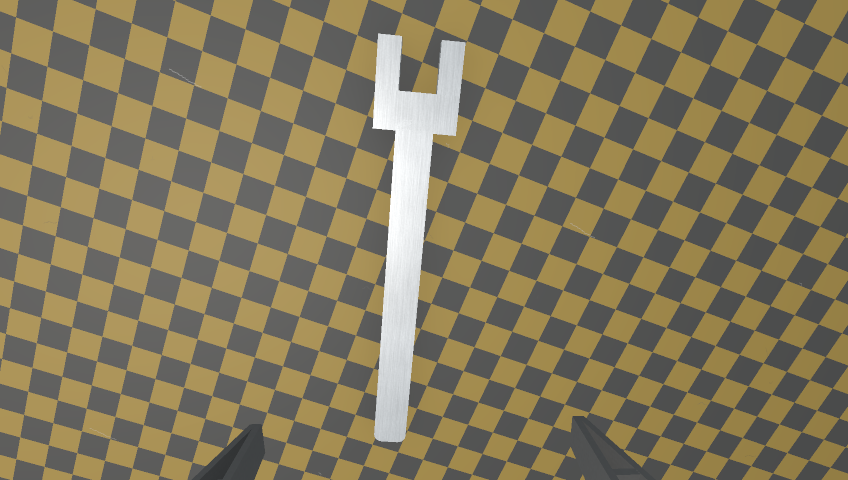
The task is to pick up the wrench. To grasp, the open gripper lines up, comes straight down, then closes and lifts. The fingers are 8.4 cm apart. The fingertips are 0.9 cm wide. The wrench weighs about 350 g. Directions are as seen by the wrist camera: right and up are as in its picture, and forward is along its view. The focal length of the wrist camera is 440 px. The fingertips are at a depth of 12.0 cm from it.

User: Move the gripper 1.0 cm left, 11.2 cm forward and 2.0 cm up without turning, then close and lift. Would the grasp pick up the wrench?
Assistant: Yes
